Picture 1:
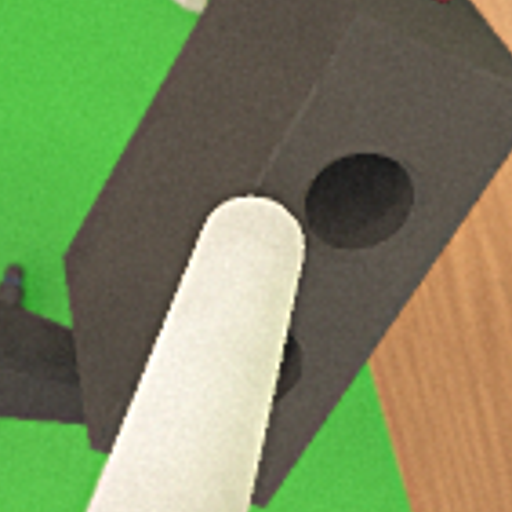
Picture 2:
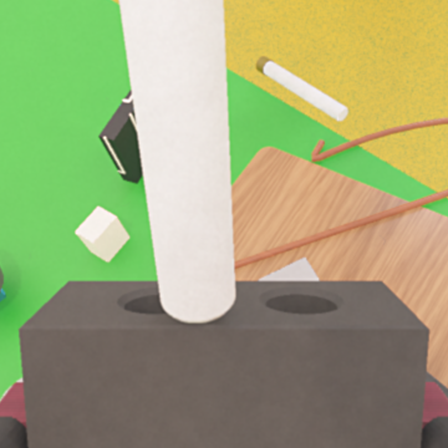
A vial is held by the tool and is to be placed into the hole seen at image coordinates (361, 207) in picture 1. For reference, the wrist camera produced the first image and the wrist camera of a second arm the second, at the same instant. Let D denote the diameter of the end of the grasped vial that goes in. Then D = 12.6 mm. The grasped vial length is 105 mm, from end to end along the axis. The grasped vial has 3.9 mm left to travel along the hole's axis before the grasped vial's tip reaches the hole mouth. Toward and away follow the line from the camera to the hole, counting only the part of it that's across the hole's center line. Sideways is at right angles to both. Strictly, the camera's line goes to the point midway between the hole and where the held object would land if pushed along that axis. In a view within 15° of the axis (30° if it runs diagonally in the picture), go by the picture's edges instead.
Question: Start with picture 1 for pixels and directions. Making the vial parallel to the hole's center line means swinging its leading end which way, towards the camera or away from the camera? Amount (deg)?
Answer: 17 degrees towards
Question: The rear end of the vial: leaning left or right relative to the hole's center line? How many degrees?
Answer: 11 degrees left
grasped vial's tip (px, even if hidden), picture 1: [253, 243]
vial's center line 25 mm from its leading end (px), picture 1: [227, 324]
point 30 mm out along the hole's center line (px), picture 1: [430, 350]
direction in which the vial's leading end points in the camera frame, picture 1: [0.20, -0.29, 0.94]
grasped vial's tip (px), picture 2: [198, 300]
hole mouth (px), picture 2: [160, 299]
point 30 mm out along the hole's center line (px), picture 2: [155, 144]
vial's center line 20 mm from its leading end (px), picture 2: [189, 197]
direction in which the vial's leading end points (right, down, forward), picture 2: [0.04, 0.84, 0.53]
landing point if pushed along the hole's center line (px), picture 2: [198, 321]
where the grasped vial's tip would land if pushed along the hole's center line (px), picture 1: [247, 226]
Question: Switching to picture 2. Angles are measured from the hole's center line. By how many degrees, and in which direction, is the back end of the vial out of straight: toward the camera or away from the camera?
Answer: 20°, toward the camera
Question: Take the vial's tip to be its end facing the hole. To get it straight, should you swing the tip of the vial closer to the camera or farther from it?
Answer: closer
